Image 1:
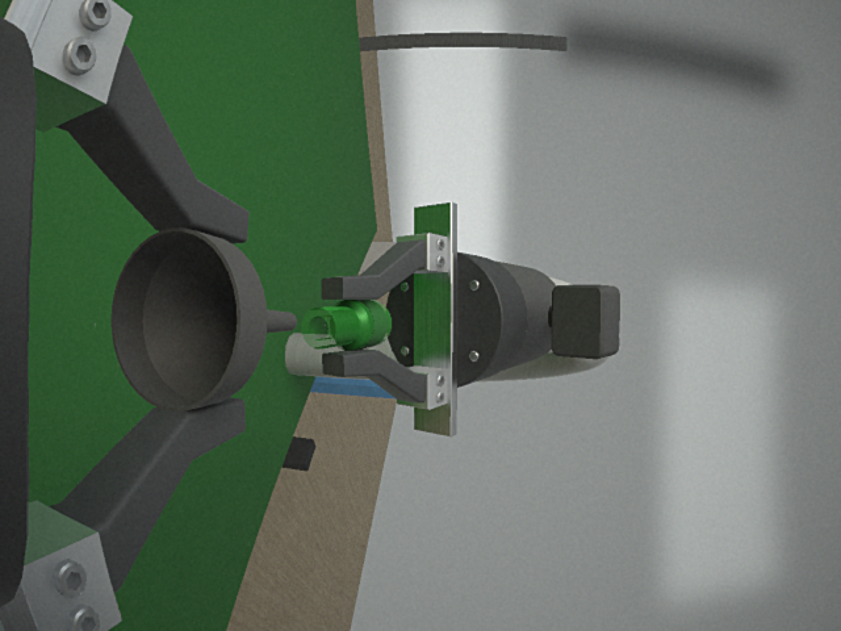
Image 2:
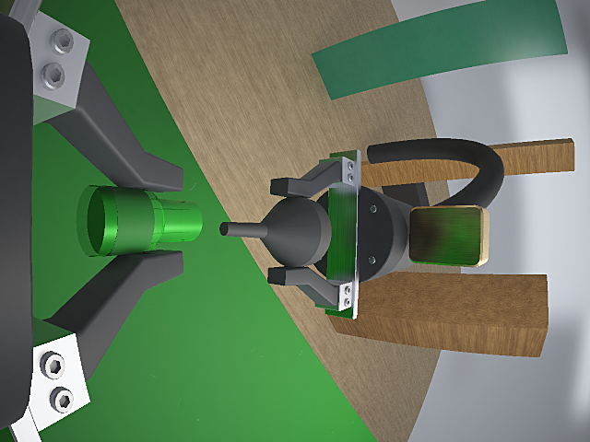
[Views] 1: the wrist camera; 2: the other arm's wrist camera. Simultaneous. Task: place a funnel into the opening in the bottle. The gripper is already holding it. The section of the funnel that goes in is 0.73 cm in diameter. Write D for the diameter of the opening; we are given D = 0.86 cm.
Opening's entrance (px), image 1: [318, 328]
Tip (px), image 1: [288, 321]
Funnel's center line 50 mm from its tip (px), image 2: [295, 232]

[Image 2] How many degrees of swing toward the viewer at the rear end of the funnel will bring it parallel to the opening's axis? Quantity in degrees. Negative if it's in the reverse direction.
-10

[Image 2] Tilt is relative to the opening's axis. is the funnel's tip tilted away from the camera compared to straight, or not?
yes
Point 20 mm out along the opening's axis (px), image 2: [222, 220]
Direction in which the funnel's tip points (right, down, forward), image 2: [-0.60, -0.05, -0.80]
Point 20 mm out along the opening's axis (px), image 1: [283, 332]

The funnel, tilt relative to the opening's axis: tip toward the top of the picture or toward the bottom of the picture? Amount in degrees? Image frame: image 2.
Up, 3 deg

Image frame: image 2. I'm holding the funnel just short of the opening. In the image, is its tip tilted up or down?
Up
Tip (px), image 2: [223, 228]
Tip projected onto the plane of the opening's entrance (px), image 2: [191, 229]

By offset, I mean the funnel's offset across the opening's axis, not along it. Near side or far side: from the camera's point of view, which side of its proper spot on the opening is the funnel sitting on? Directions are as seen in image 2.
Near side

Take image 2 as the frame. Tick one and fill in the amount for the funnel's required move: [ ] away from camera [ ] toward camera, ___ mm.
Away from camera, 1 mm

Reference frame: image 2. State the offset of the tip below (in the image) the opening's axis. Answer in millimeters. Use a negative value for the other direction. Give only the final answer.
3

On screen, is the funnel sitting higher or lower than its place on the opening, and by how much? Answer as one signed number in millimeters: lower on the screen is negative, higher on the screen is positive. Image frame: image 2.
-3 mm
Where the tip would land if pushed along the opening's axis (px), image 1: [321, 319]
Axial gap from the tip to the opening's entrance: 19 mm
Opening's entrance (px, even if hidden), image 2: [188, 220]

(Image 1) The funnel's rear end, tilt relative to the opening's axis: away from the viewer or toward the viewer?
Toward
